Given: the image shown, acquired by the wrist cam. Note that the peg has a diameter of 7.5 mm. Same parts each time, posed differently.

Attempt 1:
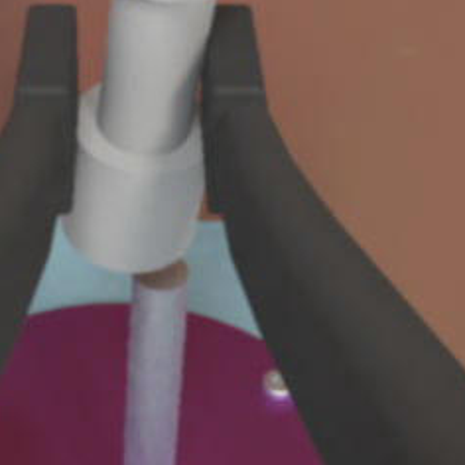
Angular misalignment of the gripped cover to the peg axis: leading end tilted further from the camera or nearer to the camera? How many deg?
5° further

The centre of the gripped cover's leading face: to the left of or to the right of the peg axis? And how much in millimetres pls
5 mm left

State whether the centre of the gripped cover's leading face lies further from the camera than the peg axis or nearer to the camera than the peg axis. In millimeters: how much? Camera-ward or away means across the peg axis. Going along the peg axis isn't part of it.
1 mm further

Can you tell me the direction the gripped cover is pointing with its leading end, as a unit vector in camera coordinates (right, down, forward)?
[-0.12, 0.79, 0.60]

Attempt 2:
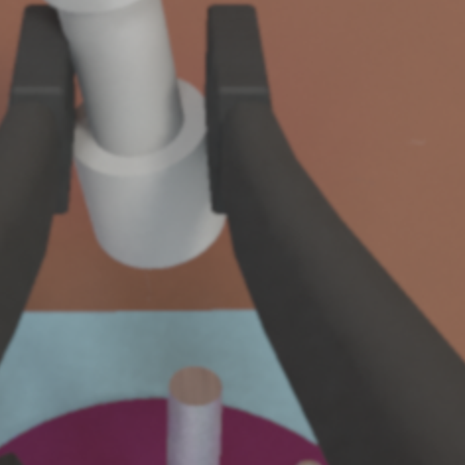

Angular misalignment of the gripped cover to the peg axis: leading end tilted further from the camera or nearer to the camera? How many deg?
11° further

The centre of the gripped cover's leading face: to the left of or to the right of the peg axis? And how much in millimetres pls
5 mm left

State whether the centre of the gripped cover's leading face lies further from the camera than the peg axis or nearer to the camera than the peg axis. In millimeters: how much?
2 mm further

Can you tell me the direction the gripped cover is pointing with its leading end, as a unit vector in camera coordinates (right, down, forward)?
[0.17, 0.76, 0.63]

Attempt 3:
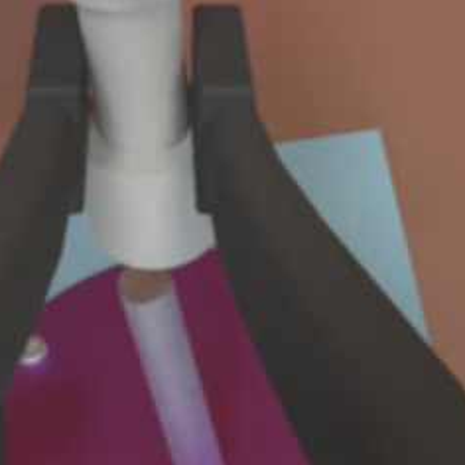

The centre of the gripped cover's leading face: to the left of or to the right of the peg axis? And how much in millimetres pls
4 mm right

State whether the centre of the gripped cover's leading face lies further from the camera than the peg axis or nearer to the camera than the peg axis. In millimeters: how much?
1 mm nearer

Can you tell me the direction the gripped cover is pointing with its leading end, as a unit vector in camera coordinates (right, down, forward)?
[0.10, 0.76, 0.64]

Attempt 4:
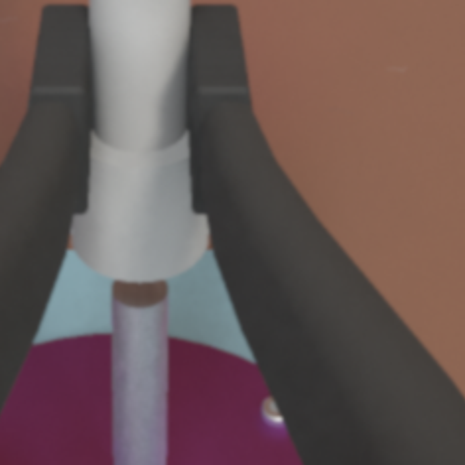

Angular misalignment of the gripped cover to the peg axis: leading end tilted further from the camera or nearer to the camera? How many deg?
0°

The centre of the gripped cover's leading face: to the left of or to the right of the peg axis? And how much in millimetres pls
0 mm

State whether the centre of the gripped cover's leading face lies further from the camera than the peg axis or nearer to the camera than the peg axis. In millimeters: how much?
0 mm

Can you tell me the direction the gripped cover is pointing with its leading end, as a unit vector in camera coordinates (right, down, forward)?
[0.00, 0.87, 0.49]

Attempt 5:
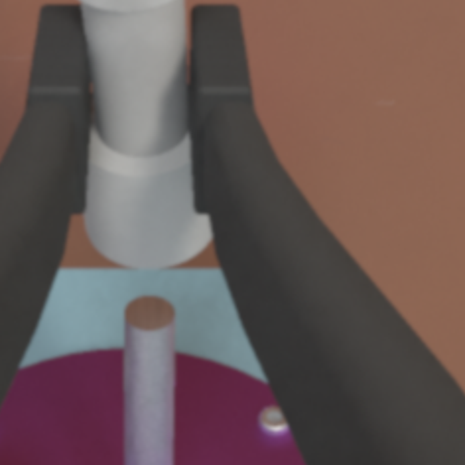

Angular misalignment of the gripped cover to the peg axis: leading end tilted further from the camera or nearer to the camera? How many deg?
11° further

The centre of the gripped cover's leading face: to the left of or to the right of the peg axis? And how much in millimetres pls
0 mm

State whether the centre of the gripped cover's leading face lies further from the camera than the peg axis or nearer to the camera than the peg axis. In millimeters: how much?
8 mm nearer

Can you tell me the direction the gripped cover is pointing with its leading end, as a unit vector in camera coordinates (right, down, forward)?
[0.06, 0.77, 0.64]

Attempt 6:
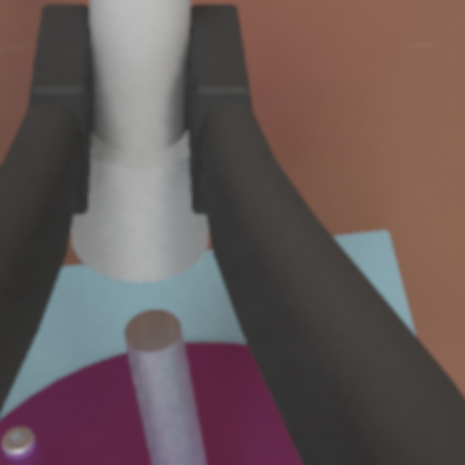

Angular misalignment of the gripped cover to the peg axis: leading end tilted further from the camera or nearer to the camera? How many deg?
1° nearer

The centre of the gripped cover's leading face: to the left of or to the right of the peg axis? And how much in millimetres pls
1 mm right

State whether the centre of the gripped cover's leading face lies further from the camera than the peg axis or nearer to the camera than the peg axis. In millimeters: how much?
4 mm further

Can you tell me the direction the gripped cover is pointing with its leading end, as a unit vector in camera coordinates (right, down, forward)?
[0.00, 0.87, 0.49]

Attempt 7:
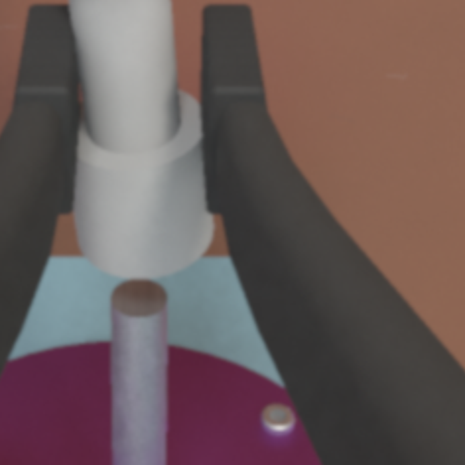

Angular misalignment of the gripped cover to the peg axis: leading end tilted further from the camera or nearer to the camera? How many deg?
3° further

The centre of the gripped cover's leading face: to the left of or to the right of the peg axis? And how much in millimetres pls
1 mm right

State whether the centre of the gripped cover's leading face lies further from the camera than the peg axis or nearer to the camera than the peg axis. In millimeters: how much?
2 mm further

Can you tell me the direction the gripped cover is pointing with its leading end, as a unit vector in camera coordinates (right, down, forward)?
[0.09, 0.84, 0.53]
